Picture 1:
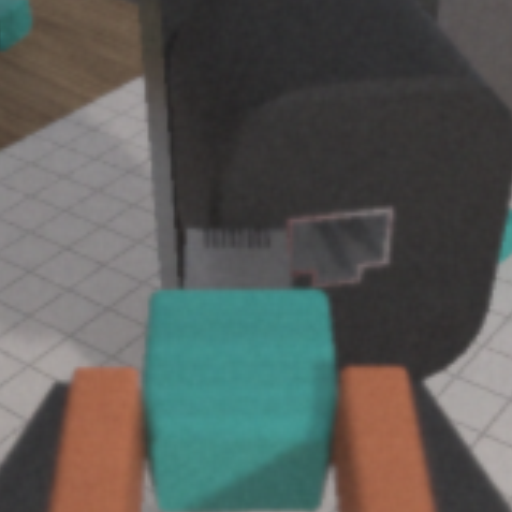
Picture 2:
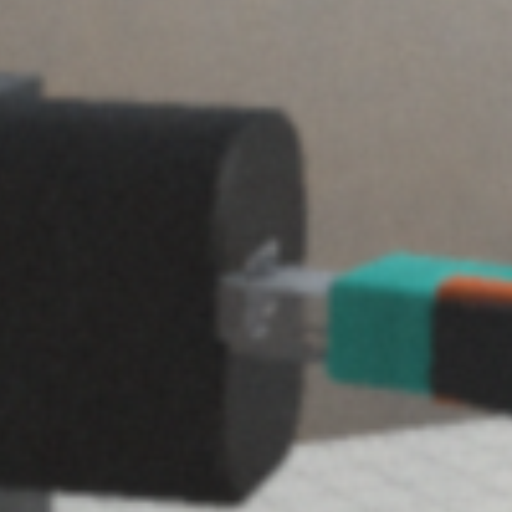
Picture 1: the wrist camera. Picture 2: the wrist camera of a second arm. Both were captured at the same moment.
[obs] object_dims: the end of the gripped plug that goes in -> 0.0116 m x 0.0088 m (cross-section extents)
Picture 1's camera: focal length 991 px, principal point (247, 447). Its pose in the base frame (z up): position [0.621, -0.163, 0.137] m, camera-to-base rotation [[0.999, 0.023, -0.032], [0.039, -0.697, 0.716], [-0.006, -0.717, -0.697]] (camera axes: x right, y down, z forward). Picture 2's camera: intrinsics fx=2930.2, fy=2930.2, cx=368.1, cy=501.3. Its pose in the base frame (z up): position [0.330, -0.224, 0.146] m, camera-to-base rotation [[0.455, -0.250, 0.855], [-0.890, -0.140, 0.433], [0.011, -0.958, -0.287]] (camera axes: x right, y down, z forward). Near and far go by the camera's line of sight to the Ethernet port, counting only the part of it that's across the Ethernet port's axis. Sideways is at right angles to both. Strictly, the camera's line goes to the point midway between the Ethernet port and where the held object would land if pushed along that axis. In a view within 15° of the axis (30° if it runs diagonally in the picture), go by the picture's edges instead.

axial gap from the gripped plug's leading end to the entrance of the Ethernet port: 1 mm
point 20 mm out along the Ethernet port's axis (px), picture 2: (424, 295)
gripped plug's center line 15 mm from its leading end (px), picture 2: (359, 316)
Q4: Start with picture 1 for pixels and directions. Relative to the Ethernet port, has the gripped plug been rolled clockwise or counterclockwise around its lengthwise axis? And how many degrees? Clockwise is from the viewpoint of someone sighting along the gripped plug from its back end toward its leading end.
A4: 1.0° clockwise
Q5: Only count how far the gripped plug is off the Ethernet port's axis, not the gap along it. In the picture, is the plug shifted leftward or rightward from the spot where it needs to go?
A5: It's shifted leftward.
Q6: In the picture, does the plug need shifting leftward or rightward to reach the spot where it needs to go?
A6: It needs shifting rightward.
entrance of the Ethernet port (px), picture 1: (339, 242)
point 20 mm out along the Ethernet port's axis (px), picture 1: (386, 342)
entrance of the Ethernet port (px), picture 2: (260, 285)
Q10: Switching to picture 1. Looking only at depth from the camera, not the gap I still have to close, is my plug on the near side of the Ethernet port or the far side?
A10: It's on the near side.
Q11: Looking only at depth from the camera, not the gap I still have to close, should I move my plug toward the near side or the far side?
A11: Toward the far side.
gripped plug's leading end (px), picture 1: (236, 252)
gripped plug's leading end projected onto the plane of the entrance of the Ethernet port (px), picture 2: (229, 299)
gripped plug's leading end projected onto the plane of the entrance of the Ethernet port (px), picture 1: (234, 246)
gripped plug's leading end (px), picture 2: (239, 300)
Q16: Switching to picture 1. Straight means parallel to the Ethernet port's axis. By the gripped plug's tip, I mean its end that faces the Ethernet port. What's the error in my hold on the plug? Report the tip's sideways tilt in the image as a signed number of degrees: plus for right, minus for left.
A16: 9.9°
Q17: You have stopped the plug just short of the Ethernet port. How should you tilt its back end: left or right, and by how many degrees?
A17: Right, 9.9°
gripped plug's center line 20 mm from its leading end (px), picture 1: (238, 361)
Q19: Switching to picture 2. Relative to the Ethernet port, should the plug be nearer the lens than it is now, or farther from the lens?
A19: Farther
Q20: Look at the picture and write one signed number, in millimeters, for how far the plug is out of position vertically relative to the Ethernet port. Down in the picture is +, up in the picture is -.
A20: +2 mm
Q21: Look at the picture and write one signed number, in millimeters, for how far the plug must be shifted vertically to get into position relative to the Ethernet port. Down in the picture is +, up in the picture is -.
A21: -2 mm
